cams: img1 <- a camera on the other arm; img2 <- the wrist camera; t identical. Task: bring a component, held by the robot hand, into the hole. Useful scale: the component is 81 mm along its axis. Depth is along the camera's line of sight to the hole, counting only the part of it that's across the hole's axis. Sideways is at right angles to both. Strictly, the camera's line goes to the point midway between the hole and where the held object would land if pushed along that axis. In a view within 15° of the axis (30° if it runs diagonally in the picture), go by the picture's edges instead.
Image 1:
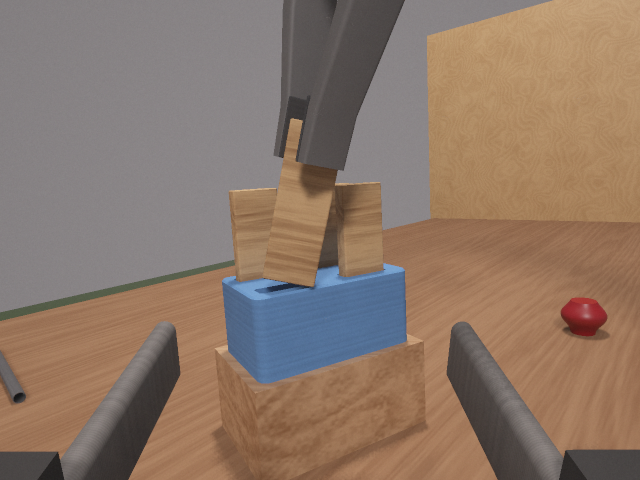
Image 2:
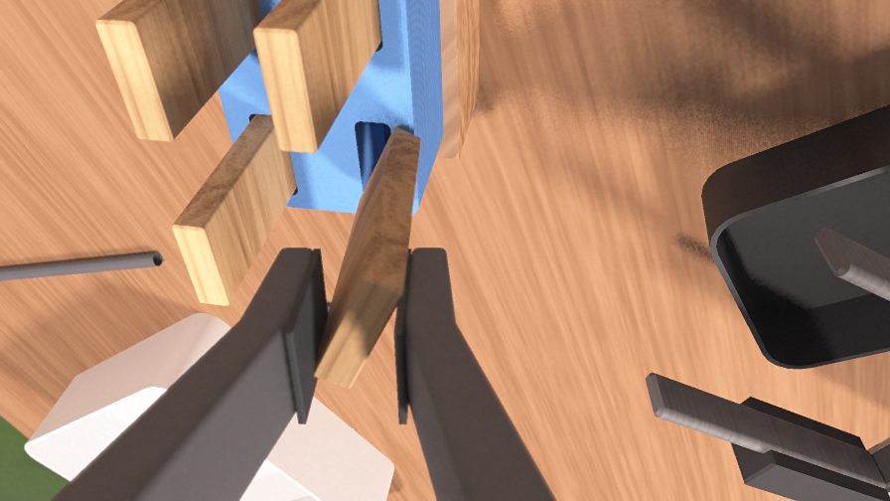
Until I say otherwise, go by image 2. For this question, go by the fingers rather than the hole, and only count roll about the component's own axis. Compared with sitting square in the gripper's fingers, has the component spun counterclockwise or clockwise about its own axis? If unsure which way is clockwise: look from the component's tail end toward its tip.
clockwise
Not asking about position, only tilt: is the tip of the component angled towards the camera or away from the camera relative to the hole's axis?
away
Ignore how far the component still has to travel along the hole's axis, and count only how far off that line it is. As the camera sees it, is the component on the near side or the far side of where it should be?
the near side
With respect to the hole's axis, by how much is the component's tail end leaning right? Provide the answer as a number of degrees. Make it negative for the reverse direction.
4
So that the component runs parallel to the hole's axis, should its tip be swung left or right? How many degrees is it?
right, 4°
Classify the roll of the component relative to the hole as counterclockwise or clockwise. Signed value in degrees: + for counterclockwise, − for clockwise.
-27
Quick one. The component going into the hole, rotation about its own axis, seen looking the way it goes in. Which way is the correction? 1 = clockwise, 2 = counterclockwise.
2
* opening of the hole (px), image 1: (282, 286)
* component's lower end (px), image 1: (288, 280)
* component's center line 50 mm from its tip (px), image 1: (306, 186)
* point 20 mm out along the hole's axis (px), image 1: (280, 250)
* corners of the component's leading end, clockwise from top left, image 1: (264, 274), (312, 283), (312, 287), (263, 278)
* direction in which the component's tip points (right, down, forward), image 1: [-0.20, 0.96, 0.19]
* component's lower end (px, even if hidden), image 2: (389, 170)
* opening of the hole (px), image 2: (376, 164)
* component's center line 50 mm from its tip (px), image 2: (372, 256)
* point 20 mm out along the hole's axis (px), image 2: (358, 204)
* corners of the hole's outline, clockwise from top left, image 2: (353, 120), (390, 123), (397, 204), (364, 201)
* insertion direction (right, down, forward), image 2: [0.18, -0.65, 0.74]
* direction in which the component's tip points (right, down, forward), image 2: [0.01, -0.50, 0.86]
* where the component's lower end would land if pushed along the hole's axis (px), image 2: (392, 162)
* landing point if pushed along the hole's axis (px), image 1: (288, 288)
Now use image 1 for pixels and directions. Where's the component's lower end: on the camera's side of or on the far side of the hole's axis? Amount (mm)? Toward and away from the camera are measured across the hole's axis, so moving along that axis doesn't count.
camera's side, 4 mm
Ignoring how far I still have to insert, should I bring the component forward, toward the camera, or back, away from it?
I should bring it back.
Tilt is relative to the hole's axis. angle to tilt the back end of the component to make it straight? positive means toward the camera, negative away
-4°
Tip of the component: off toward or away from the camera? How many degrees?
Away, 4°
